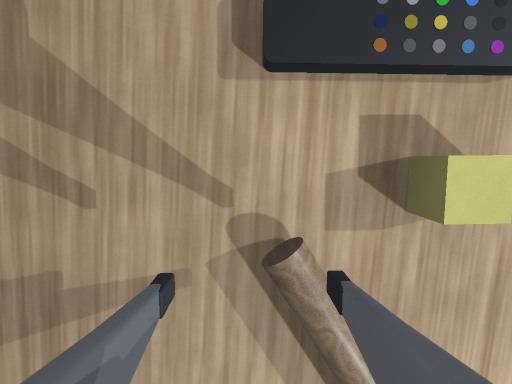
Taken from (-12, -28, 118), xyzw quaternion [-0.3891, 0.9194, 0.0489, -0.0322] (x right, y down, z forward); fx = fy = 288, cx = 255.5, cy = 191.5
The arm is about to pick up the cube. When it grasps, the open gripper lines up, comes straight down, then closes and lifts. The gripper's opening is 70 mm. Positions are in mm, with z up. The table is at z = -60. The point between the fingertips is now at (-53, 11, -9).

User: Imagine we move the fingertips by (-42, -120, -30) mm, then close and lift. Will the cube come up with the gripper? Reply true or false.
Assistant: true

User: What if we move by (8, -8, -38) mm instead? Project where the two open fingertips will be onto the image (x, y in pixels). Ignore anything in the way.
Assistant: (191, 238) and (310, 236)

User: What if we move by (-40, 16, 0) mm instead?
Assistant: (211, 364) and (357, 361)

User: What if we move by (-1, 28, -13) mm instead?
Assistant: (144, 311) and (280, 308)
